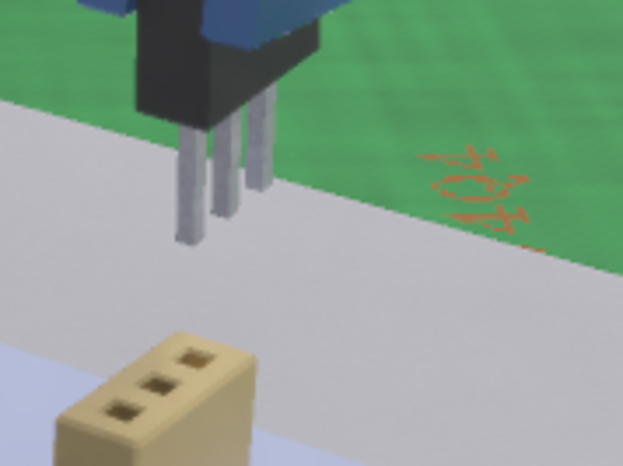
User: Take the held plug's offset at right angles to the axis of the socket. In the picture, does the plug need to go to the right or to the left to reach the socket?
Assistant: It needs to go to the left.

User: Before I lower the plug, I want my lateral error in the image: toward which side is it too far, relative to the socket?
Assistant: The right.

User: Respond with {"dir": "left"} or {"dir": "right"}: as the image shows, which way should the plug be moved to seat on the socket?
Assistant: {"dir": "left"}

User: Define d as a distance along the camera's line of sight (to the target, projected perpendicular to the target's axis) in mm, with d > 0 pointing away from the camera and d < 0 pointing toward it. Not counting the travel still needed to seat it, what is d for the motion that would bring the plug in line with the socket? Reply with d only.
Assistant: -9.8

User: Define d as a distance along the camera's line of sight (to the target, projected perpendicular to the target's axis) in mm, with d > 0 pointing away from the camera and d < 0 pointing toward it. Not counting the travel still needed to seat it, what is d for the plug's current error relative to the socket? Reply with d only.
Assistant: 9.8

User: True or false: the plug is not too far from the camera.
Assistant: False

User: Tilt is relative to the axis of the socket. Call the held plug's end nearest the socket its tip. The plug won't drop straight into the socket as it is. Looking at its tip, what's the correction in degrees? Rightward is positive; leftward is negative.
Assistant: -2°

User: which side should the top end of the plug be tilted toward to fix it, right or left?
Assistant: right

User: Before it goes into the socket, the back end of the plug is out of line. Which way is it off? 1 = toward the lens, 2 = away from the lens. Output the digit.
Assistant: 1

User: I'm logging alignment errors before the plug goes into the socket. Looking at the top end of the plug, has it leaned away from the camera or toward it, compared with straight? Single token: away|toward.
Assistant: toward
